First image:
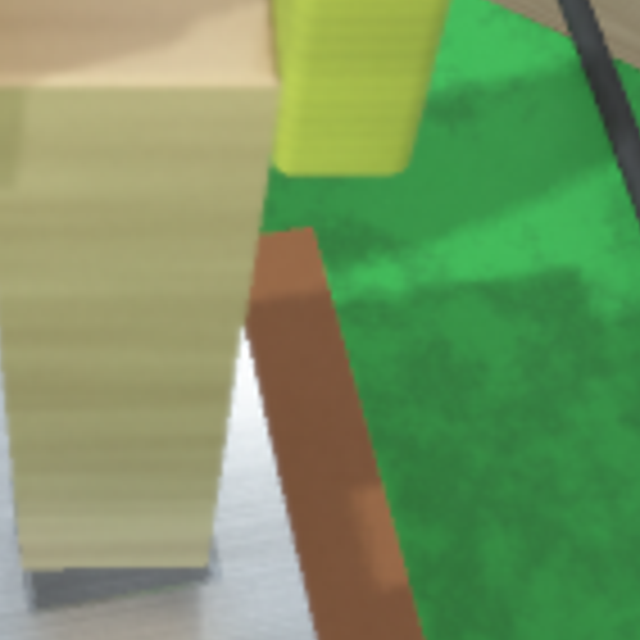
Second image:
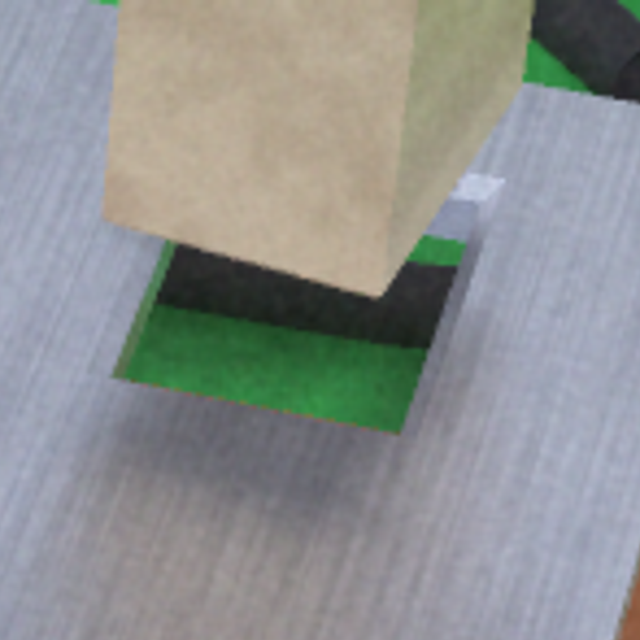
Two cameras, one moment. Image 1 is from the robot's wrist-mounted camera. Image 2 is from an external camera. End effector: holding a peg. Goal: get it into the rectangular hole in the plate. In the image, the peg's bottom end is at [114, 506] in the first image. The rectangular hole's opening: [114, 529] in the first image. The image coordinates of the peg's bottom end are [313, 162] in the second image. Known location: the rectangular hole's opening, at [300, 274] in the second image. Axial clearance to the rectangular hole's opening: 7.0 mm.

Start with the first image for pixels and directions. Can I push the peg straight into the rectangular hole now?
No. Roll the peg 9° counterclockwise, as seen from its rear end. Then push it straight in.
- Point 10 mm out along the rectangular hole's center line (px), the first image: [113, 496]
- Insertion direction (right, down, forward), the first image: [-0.02, 0.56, 0.83]
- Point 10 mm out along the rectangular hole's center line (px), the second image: [319, 112]
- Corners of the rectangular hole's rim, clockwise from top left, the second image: [204, 134], [483, 186], [401, 423], [110, 365]
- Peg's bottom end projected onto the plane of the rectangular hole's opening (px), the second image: [300, 273]
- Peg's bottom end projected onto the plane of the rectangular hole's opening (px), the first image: [115, 529]
